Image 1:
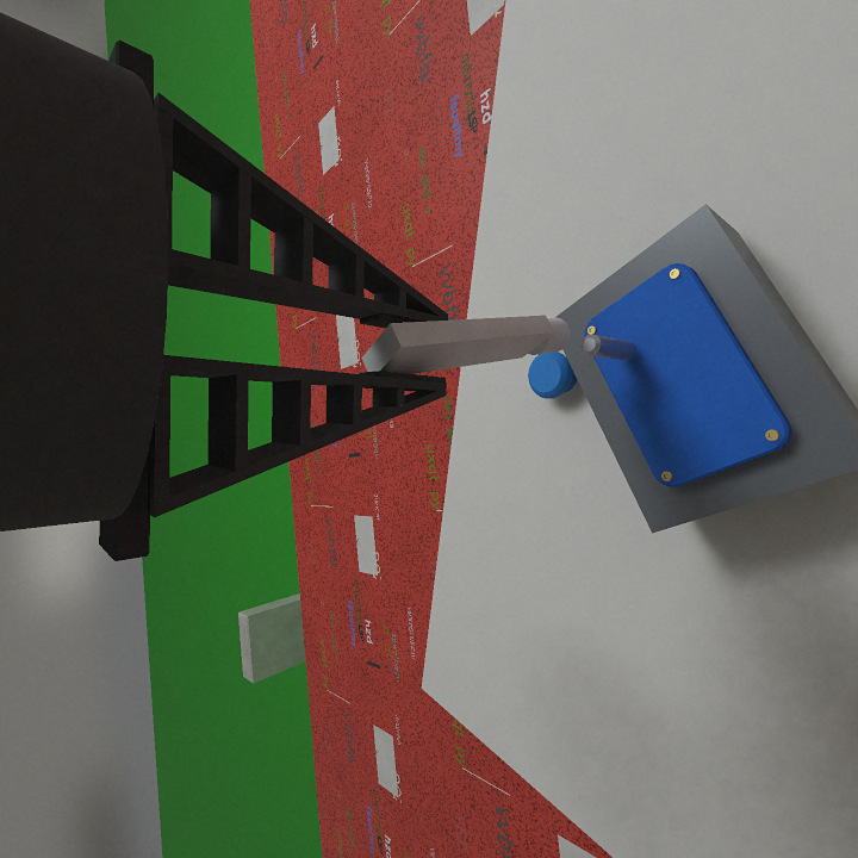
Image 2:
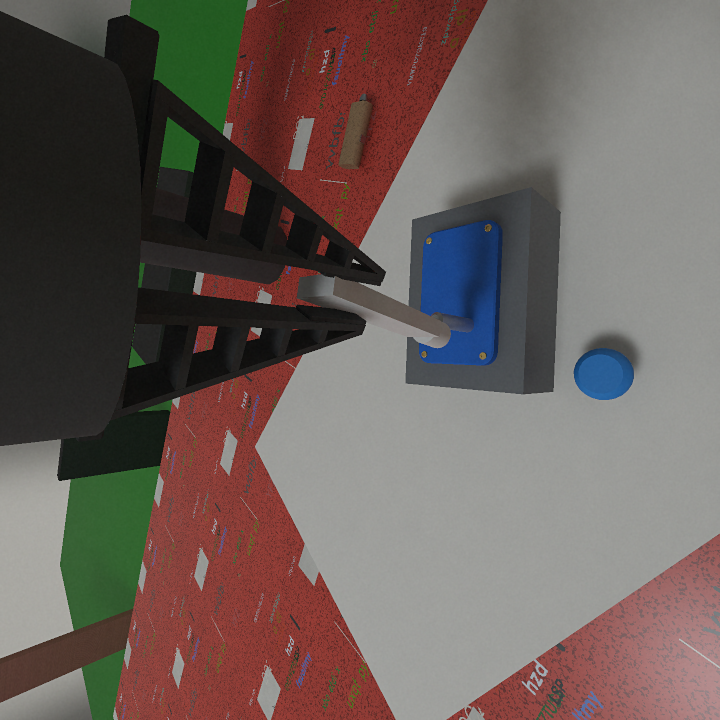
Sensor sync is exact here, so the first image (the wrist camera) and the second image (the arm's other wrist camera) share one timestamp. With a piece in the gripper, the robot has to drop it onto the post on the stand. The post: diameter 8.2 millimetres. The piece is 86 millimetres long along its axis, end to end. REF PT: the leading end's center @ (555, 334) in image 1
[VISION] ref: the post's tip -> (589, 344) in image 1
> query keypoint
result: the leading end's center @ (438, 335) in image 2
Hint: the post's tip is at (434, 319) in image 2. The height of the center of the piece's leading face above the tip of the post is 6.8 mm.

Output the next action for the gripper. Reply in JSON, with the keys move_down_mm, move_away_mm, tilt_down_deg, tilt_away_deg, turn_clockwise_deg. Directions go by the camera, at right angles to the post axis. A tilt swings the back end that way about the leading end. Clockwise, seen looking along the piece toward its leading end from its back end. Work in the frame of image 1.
{"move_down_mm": 1.6, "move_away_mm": -11.3, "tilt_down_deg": -8, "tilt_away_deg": 1, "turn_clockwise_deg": 0}
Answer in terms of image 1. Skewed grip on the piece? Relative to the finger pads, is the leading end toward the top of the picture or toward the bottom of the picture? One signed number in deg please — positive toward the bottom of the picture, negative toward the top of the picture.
-11
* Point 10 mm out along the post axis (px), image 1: (575, 342)
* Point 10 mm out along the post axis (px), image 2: (423, 317)
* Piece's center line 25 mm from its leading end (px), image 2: (412, 324)
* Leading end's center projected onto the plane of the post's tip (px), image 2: (446, 336)
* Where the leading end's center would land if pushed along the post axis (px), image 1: (564, 336)
